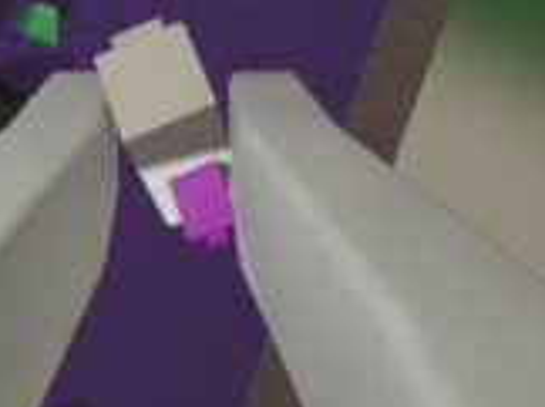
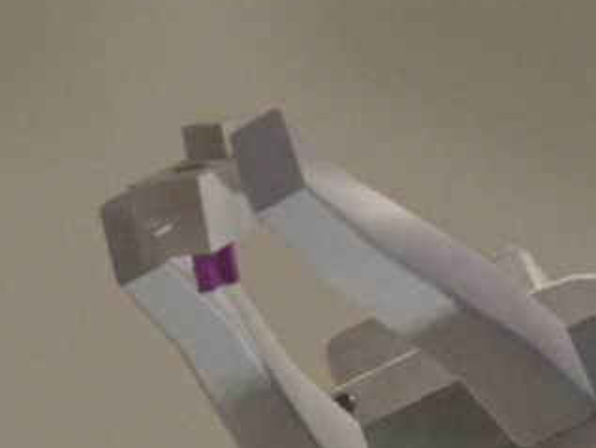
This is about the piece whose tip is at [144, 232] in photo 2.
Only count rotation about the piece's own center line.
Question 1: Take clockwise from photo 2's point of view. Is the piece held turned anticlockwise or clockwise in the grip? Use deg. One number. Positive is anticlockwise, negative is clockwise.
-20
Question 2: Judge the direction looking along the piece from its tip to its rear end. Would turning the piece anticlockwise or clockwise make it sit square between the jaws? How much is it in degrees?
Anticlockwise, 20 deg
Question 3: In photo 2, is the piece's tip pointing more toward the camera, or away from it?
Toward
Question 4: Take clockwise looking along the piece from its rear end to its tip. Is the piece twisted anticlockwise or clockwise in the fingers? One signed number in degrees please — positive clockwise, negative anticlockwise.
-20
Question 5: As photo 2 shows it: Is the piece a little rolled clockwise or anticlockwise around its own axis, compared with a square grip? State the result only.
Clockwise
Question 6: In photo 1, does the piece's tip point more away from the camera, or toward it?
Away
